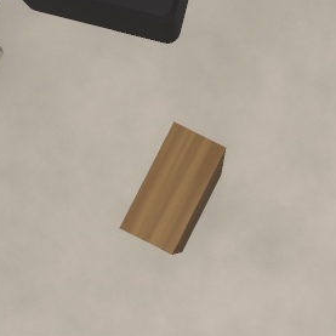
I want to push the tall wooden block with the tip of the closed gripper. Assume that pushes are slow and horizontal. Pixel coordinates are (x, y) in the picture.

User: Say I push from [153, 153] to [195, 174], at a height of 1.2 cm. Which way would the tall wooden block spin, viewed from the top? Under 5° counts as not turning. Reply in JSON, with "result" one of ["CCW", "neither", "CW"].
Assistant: {"result": "CW"}
